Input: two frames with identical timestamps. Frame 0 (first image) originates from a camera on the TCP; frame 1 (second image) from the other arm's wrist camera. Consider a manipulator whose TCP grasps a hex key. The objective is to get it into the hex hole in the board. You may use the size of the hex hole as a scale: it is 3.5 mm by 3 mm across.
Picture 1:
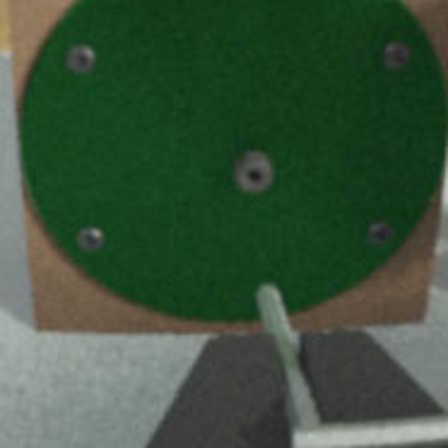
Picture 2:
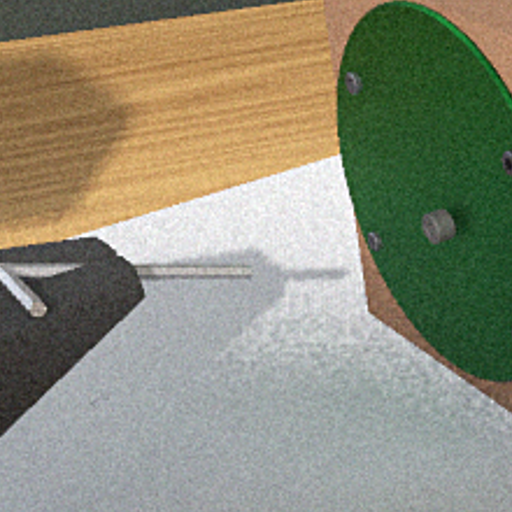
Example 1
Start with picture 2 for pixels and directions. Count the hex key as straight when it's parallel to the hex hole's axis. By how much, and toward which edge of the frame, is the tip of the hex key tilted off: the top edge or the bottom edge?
16.6° toward the bottom edge
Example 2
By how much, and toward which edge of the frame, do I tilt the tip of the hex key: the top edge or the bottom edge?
16.6° toward the top edge
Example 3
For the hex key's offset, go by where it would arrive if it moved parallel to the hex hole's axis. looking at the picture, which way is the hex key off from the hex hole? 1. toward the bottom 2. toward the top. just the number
2
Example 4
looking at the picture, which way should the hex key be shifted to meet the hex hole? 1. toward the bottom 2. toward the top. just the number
1
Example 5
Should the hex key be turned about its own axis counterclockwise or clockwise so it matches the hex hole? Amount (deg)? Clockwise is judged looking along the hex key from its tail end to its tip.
Can't tell exactly from this view: probably between 24.0° clockwise and 16.0° counterclockwise. A closer look or another angle would help.
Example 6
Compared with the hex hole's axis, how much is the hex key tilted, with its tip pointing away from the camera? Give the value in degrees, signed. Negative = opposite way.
8.5
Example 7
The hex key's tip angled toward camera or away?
away
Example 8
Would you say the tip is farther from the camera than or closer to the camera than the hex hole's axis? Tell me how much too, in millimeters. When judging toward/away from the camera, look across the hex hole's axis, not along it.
closer, 0.5 mm
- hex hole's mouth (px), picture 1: (253, 178)
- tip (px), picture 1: (267, 293)
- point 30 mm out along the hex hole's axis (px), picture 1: (267, 260)
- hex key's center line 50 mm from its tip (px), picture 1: (310, 443)
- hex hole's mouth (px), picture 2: (429, 229)
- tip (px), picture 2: (250, 271)
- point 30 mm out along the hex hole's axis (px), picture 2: (318, 269)
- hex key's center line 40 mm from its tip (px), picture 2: (57, 272)
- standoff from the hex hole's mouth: 44.9 mm
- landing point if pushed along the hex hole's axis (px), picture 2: (424, 211)
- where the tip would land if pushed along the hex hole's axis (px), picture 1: (245, 160)
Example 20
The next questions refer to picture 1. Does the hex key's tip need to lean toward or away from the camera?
It needs to lean toward the camera.
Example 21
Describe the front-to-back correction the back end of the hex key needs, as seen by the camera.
Leaning away from the camera
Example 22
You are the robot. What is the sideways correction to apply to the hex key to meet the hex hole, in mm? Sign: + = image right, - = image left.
+0.9 mm
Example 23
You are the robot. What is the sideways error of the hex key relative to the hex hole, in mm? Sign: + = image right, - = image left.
-0.9 mm
